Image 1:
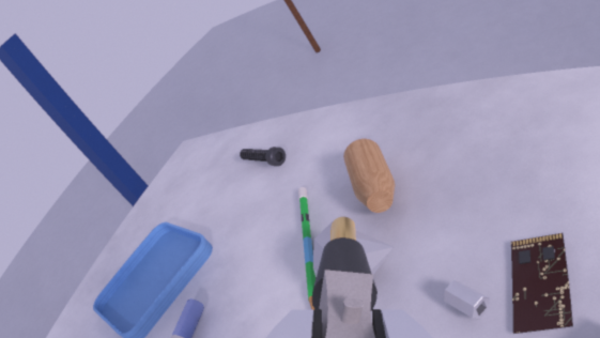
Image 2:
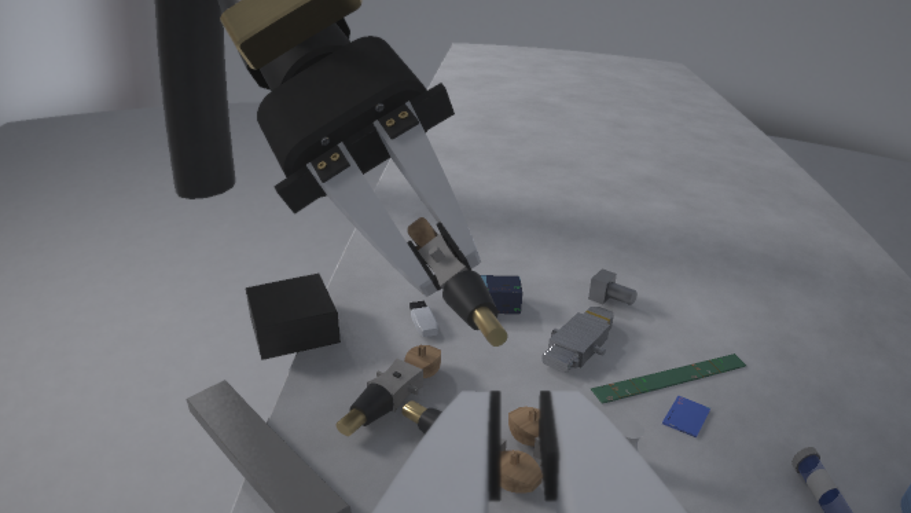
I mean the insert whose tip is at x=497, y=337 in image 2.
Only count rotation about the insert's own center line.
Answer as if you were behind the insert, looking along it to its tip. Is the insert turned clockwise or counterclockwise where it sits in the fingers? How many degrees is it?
7° clockwise

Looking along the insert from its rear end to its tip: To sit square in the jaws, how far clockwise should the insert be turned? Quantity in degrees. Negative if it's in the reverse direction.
-7

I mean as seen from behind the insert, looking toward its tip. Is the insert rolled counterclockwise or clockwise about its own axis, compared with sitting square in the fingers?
clockwise
